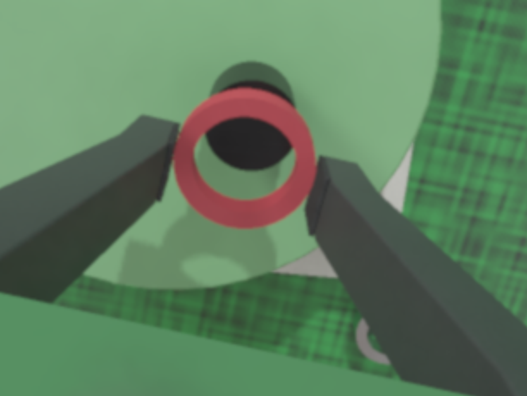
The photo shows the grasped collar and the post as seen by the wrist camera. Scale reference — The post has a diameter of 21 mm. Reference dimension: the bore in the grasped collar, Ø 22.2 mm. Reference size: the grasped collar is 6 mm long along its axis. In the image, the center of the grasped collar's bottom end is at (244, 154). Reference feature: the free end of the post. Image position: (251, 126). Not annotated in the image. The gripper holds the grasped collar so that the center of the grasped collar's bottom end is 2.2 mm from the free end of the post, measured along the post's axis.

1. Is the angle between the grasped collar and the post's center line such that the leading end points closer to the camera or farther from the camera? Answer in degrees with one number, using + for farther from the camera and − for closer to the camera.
-4

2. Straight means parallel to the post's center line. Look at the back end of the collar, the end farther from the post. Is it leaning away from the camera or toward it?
Away

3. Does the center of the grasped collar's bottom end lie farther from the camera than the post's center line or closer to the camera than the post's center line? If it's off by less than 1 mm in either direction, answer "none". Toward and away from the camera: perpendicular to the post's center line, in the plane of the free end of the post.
farther

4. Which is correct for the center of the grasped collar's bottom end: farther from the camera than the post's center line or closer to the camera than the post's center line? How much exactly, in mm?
5.7 mm farther
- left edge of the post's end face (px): (203, 125)
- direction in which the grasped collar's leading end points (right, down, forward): [0.06, -0.38, 0.92]
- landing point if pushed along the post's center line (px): (245, 151)
